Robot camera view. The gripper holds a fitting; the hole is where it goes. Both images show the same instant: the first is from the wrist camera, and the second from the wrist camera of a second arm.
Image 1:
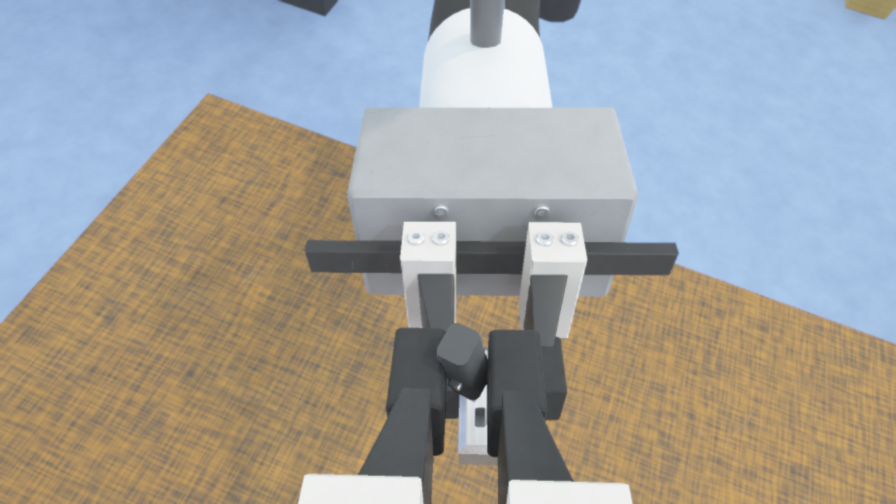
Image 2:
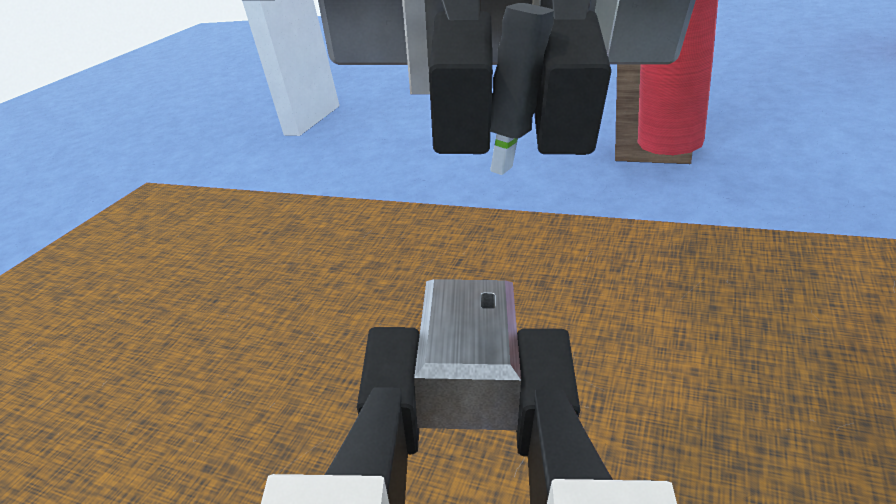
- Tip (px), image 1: (475, 390)
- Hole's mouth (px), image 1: (480, 417)
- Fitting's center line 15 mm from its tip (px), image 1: (467, 369)
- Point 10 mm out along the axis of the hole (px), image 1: (481, 406)
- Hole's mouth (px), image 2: (488, 300)
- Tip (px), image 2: (501, 169)
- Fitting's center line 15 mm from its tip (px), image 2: (515, 92)
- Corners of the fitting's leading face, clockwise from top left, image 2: (489, 171), (500, 162), (513, 166), (502, 175)
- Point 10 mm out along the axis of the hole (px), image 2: (489, 262)
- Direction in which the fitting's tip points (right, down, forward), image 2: [-0.12, 0.83, 0.54]
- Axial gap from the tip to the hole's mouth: 30.1 mm
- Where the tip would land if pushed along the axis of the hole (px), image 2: (496, 294)
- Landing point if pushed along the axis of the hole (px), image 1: (473, 425)
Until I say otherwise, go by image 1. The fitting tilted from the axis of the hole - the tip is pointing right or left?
Right
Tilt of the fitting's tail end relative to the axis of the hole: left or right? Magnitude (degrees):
7.4° left
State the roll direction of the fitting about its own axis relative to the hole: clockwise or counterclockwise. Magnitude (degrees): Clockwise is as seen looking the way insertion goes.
27.1° clockwise
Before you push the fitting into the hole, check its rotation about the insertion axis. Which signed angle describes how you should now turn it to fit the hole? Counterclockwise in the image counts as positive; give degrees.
+27.1°
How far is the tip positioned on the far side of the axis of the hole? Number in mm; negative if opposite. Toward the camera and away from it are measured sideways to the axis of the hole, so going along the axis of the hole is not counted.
-2.4
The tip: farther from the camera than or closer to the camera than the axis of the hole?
Closer
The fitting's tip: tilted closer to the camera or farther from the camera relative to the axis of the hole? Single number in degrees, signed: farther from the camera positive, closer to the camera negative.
0.9
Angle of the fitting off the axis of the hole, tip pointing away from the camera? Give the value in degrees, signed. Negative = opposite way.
0.9
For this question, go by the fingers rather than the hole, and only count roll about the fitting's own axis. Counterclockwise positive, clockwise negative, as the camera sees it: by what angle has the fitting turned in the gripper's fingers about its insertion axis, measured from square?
-27.1°
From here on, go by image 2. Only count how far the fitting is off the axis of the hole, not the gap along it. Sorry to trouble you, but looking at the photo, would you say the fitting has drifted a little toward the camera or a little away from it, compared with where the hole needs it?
away
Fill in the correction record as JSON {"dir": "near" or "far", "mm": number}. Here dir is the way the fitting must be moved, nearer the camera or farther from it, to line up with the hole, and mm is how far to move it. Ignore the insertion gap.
{"dir": "near", "mm": 2.4}
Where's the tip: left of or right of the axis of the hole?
Right
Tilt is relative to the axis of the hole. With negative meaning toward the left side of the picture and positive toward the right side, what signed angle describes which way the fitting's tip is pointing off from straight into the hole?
-7.4°
